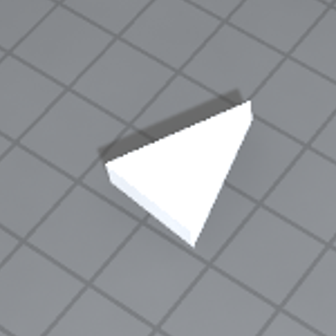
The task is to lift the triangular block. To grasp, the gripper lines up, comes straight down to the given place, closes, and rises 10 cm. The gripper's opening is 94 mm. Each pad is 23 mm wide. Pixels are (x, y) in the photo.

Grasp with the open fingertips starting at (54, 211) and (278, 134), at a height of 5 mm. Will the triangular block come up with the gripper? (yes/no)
yes
